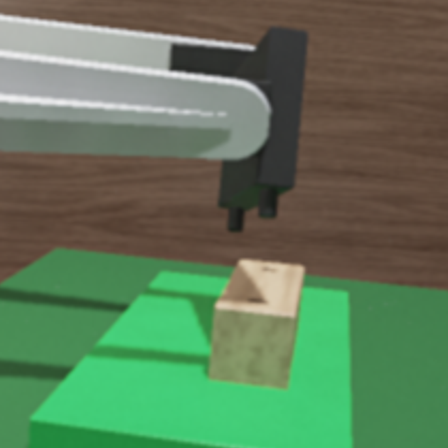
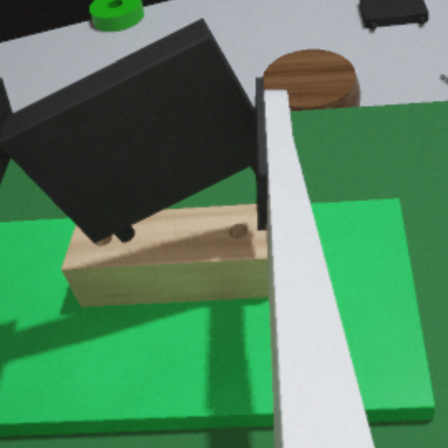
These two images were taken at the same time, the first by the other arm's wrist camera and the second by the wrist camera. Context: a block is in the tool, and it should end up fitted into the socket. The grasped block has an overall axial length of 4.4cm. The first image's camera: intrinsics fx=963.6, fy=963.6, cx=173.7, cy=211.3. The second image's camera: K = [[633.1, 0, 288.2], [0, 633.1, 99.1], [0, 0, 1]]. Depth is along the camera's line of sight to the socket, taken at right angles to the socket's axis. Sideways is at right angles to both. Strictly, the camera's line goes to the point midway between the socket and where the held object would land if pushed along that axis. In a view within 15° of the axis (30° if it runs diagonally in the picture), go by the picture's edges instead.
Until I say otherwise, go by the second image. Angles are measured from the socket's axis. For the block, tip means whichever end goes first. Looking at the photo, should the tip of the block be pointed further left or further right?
It should be pointed further left.

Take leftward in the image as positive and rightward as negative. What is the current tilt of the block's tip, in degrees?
-15°
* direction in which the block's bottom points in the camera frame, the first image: [-0.10, 0.99, -0.12]
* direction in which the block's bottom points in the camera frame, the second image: [0.37, 0.71, 0.61]
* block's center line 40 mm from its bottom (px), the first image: (264, 71)

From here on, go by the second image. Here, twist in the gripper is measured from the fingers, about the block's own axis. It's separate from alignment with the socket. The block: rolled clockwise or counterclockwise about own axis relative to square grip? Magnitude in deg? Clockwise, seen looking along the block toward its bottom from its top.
counterclockwise, 12°
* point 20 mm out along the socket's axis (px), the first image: (271, 209)
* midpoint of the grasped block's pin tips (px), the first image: (249, 225)
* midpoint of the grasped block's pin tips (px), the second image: (195, 203)

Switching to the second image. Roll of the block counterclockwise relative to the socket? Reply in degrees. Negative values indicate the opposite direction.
16

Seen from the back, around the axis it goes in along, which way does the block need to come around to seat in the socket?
Clockwise
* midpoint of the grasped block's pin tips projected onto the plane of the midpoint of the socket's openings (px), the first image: (243, 291)
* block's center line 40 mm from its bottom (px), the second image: (111, 91)

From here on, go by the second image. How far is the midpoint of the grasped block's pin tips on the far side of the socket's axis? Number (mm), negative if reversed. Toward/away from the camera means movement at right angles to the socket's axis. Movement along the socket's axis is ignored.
-8

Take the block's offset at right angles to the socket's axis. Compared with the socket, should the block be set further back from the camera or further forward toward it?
Further back
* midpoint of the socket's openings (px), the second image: (170, 234)
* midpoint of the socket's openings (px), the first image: (264, 283)
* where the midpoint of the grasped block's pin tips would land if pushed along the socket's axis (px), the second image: (207, 245)
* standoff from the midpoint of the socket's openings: 17 mm

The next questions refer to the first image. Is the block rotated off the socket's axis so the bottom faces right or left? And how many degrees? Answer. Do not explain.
0°
